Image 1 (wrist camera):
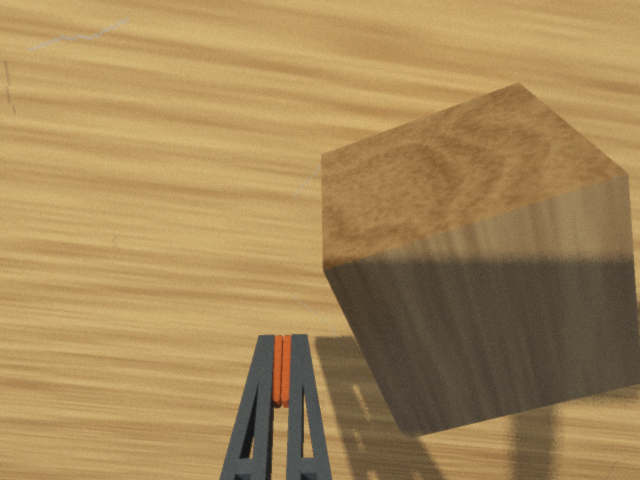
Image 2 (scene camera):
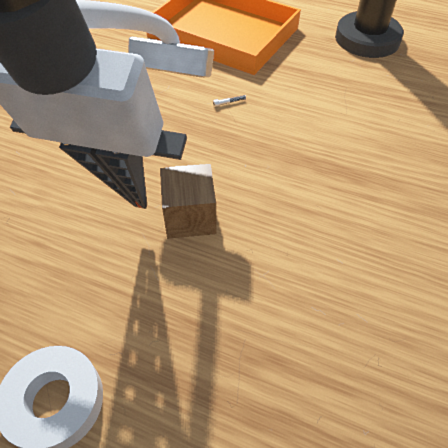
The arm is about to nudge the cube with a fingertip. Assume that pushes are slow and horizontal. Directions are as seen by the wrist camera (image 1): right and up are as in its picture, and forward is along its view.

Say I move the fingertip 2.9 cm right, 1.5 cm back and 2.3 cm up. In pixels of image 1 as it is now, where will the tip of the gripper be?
(426, 235)

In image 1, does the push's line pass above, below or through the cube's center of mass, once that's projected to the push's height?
Above it

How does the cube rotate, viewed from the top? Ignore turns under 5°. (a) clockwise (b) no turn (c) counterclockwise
a

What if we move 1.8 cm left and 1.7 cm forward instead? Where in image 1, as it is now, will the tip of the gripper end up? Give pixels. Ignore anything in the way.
(219, 326)

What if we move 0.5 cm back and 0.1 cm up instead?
(282, 340)
